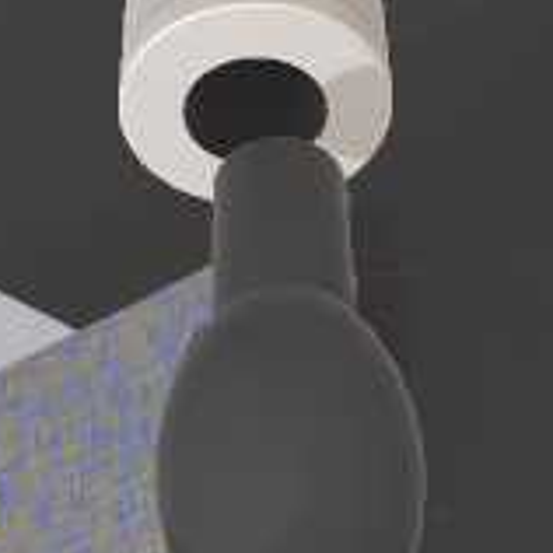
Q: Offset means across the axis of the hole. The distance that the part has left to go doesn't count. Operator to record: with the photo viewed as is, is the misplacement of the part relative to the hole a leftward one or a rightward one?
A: Rightward
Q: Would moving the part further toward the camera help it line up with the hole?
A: Yes
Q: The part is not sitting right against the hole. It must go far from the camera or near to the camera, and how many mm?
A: Near to the camera, by 1.0 mm.
